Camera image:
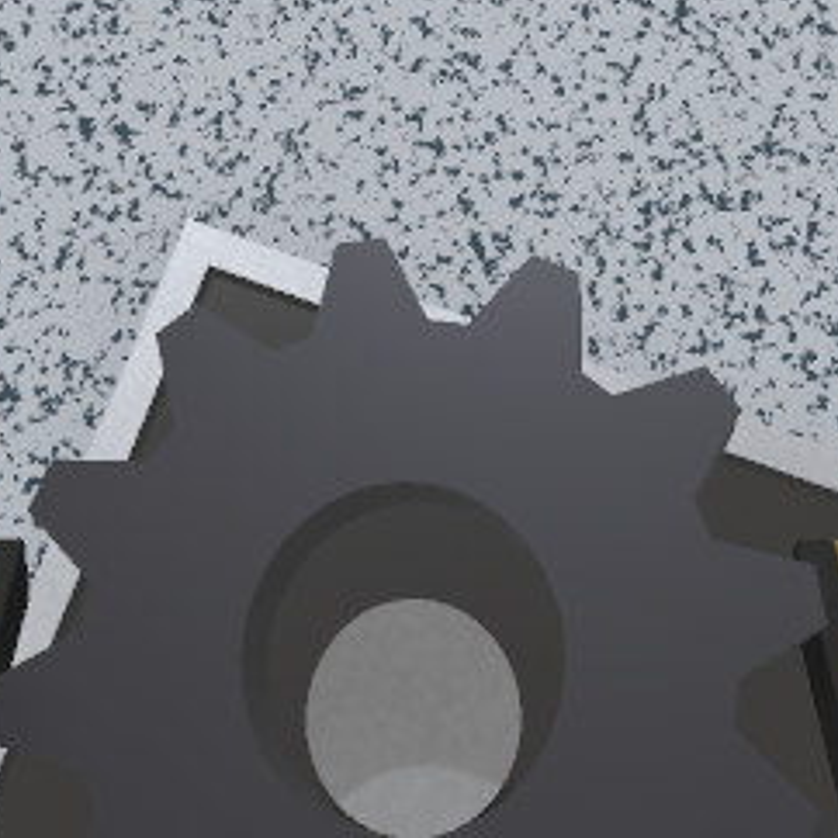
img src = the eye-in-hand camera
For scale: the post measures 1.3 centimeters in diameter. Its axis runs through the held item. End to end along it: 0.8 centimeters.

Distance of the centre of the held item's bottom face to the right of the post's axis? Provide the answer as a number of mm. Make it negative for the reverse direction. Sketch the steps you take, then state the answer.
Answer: Lower end at (417, 664), post at (413, 715)
Gap along the axis ≈ 13.1 mm
Pushed straight on, it lands at (416, 679)
Its miss has a component of 2.3 px to the right
Scale that way ≈ 16.42 px/mm
Offset = 2.3 / 16.42 = 0.1 mm
=> +0.1
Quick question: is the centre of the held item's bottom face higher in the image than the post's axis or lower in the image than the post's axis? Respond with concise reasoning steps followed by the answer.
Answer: Lower end at (417, 664), post at (413, 715)
Gap along the axis ≈ 13.1 mm
Pushed straight on, it lands at (416, 679)
Its miss has a component of 35.7 px toward the top of the picture
Scale that way ≈ 18.25 px/mm
Offset = 35.7 / 18.25 = 2.0 mm
=> higher
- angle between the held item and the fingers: 50°
